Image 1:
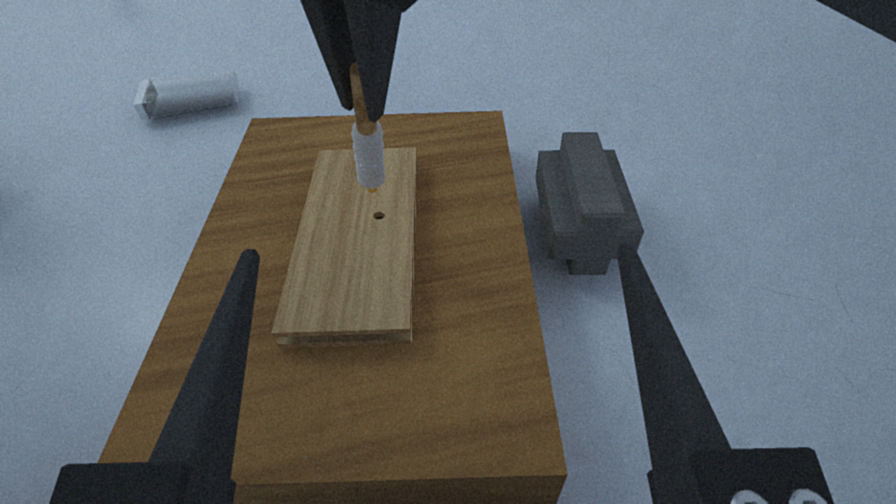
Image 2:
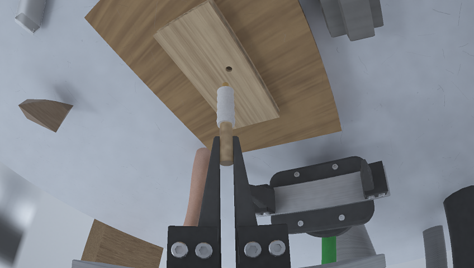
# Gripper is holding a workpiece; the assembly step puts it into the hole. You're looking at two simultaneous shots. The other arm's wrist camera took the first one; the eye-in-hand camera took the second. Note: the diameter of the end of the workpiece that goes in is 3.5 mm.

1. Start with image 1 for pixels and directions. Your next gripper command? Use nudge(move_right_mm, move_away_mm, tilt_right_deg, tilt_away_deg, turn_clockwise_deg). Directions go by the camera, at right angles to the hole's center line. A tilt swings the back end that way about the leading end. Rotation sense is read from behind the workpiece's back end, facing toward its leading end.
nudge(0.8, 0.9, -3, 12, 0)
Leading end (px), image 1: [372, 188]
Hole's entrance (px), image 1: [379, 215]
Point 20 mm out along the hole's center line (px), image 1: [371, 167]
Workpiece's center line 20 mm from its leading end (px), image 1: [368, 143]
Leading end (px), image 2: [225, 84]
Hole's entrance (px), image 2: [228, 69]
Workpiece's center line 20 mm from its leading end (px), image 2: [225, 114]
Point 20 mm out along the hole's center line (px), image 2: [223, 92]
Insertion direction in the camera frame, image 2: [0.15, -0.78, 0.60]
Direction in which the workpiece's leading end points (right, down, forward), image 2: [-0.02, -0.86, 0.51]
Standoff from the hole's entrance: 12 mm
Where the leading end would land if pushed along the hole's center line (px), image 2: [228, 70]
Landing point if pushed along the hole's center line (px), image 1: [377, 217]
